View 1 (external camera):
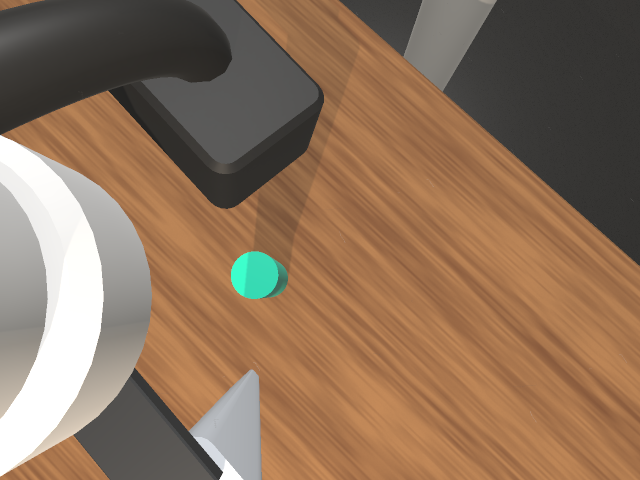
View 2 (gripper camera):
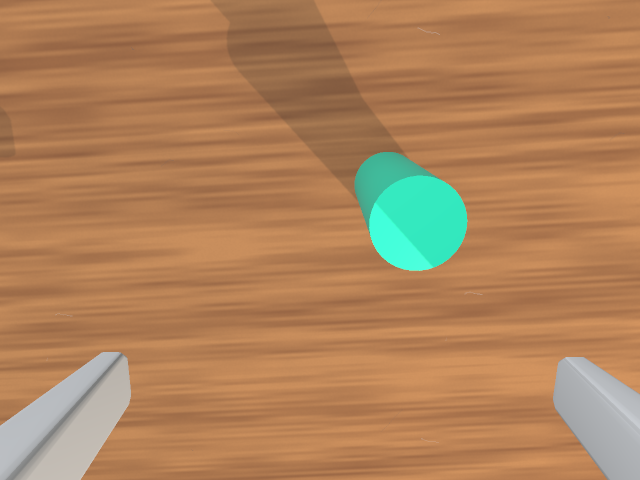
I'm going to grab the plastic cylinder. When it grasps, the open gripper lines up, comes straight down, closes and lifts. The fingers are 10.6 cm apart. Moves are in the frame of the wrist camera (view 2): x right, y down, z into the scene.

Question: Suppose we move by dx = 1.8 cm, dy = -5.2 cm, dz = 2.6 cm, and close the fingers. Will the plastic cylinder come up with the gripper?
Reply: Yes
